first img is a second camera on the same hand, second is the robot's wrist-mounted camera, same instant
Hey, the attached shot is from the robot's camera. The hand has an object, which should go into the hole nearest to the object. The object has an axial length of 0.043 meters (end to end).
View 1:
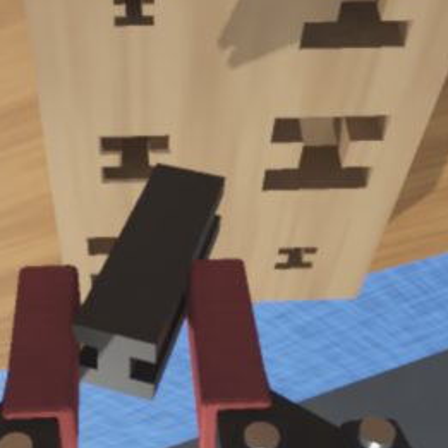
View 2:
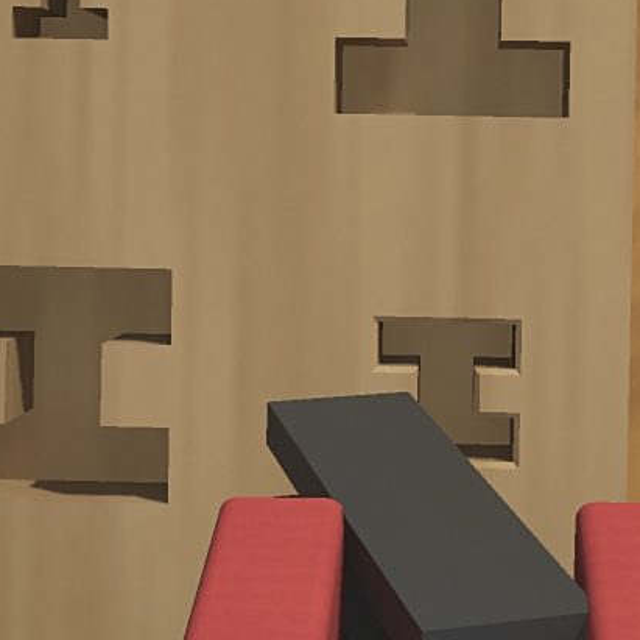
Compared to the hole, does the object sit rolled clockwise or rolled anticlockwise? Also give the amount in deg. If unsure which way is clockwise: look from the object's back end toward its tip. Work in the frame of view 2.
anticlockwise, 1°
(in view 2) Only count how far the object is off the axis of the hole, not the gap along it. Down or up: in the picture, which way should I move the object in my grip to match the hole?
up
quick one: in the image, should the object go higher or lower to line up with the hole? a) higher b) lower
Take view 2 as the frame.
a
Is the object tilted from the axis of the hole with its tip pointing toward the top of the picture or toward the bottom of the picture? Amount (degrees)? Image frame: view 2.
up, 14°
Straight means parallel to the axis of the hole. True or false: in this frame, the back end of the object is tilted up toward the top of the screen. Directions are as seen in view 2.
False
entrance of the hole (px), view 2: [445, 392]
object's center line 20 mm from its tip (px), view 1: [157, 266]
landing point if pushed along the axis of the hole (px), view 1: [184, 142]
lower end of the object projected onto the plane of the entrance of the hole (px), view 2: [345, 443]
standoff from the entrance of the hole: 14 mm
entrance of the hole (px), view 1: [135, 160]
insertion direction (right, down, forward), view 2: [0.01, -0.01, 1.00]
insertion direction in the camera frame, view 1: [-0.05, -0.83, 0.56]
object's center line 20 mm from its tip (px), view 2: [404, 561]
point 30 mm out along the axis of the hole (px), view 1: [140, 286]
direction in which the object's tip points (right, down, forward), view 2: [-0.32, -0.25, 0.91]
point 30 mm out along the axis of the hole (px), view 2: [442, 435]
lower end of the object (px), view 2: [336, 464]
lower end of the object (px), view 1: [189, 197]
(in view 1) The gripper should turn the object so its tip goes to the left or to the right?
So the tip goes to the left.
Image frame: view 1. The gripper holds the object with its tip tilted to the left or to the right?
The tip is tilted to the right.
